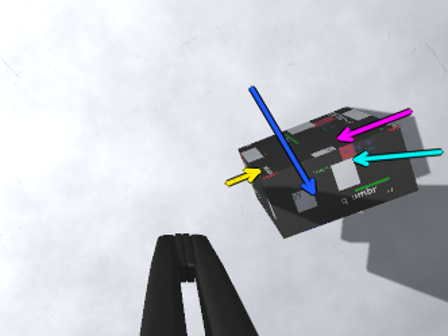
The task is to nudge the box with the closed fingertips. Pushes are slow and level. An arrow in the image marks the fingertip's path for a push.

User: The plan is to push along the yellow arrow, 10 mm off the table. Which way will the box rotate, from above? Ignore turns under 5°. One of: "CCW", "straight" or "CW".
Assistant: straight
